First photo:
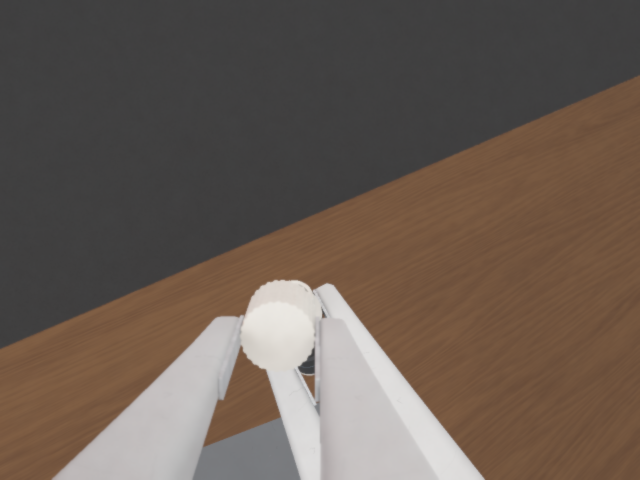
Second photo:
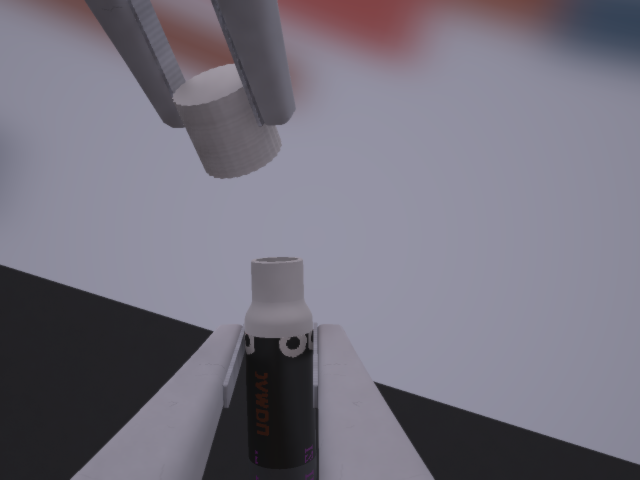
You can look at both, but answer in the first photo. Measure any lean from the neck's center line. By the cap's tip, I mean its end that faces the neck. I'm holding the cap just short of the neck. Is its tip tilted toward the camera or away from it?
Away from the camera.
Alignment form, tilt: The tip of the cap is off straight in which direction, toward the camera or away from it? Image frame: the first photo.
The tip is off straight by 36° away from the camera.
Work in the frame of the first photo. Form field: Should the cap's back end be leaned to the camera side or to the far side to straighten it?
The back end should be leaned 36° to the far side.
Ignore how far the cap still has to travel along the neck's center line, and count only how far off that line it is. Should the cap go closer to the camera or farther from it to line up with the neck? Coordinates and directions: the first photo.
Farther
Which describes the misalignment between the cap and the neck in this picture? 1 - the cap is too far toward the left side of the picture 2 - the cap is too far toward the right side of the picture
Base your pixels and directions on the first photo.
1
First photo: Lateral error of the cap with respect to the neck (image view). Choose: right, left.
Left
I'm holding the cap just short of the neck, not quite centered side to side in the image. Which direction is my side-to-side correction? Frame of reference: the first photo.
Rightward.
